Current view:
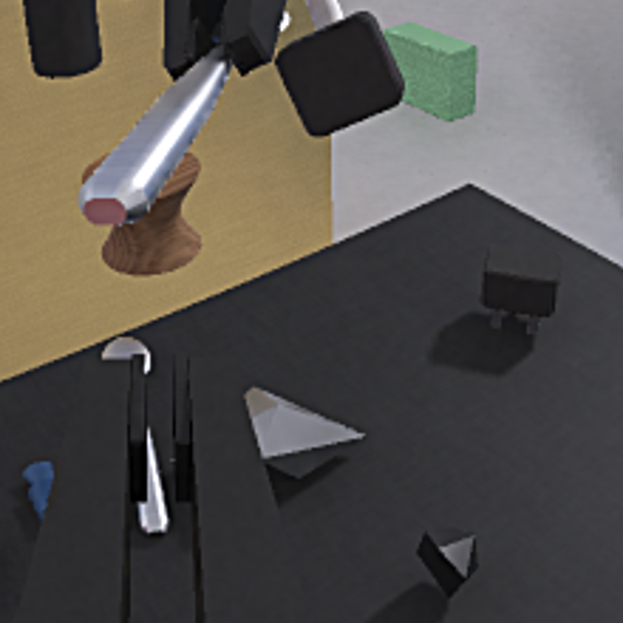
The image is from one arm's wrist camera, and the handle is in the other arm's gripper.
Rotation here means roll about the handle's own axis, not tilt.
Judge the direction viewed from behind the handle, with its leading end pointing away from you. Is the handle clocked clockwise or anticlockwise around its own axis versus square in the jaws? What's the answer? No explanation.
anticlockwise
